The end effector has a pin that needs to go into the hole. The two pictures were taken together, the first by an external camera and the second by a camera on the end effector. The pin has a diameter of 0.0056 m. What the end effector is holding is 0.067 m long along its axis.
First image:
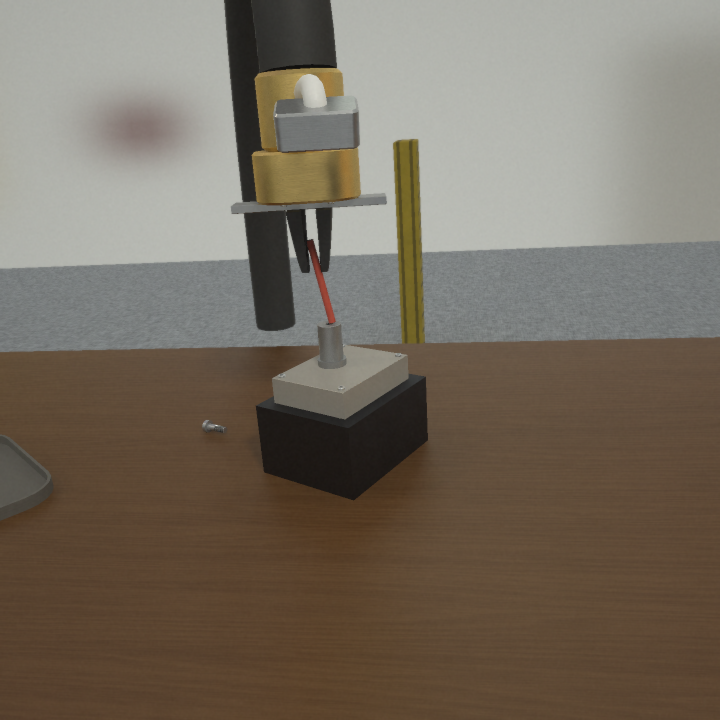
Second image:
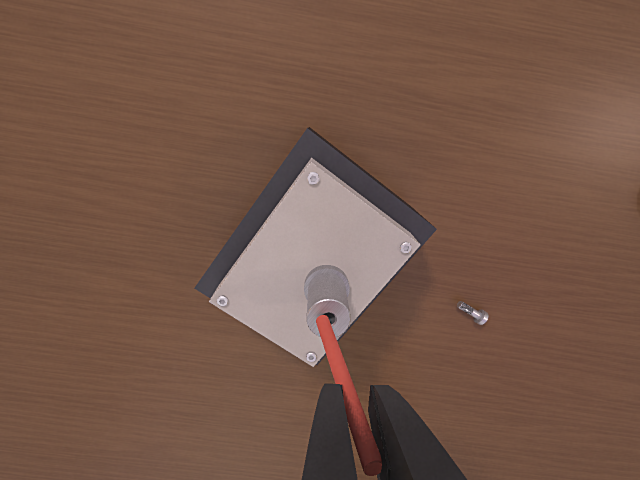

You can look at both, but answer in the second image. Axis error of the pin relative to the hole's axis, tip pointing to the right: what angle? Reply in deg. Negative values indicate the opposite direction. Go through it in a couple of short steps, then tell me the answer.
Tip at (322,320)
50 mm back along its center line: (355,415)
If it were straight, that would be at (324,408)
The difference has a component of 30.8 px to the right
At about 3.35 px/mm, that's 30.8 / 3.35 = 9.2 mm
Its rear end leans asin(9.2 / 50) = 11° that way, so its tip points to the left
So: -11

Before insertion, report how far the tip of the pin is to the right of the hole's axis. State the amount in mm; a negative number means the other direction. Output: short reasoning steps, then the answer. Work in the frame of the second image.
Tip at (322,320), hole at (328,319)
Gap along the axis ≈ 0.7 mm
Pushed straight in, it lands at (322,319)
Its miss has a component of 6.4 px to the left
Scale that way ≈ 2.33 px/mm
Offset = 6.4 / 2.33 = 2.7 mm
So: -2.7

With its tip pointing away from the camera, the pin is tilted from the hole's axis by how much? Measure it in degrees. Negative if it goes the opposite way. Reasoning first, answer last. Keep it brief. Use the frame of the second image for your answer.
Tip at (322,320)
50 mm back along its center line: (355,415)
If it were straight, that would be at (324,408)
The difference has a component of 11.7 px further from the camera
At about 2.69 px/mm, that's 11.7 / 2.69 = 4.3 mm
Its rear end leans asin(4.3 / 50) = 5° that way, so its tip points nearer to the camera
So: -5
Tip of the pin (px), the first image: (332,322)
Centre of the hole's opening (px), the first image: (329,323)
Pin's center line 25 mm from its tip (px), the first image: (324,292)
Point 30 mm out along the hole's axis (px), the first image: (326,286)
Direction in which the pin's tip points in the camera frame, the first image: [0.25, 0.93, 0.26]
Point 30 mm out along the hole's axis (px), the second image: (331,364)
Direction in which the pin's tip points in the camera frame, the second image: [-0.20, -0.38, 0.91]
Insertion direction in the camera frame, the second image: [-0.01, -0.31, 0.95]
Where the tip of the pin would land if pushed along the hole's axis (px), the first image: (332,323)
